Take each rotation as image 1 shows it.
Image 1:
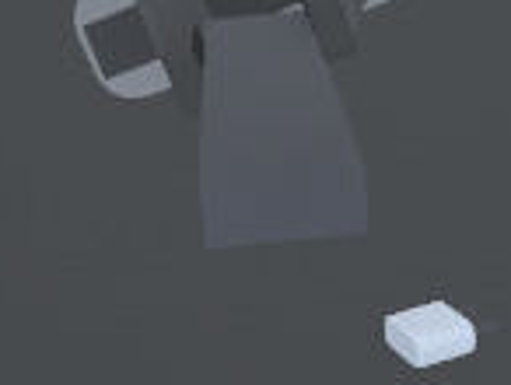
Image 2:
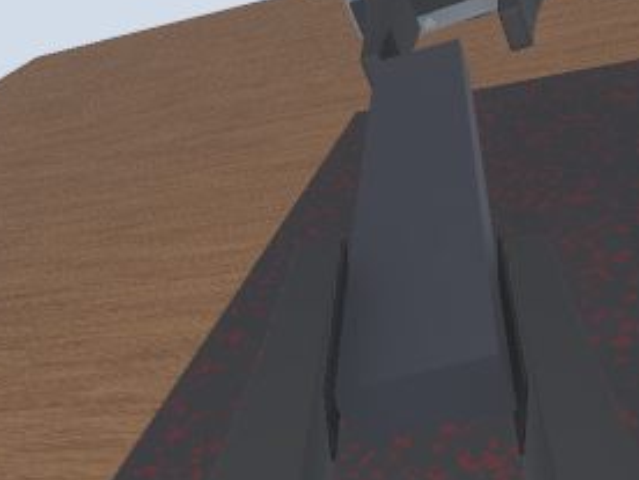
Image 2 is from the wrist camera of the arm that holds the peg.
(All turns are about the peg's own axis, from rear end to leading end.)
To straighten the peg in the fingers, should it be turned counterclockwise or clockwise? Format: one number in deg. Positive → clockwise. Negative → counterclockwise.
-16

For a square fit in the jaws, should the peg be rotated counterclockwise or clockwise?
counterclockwise
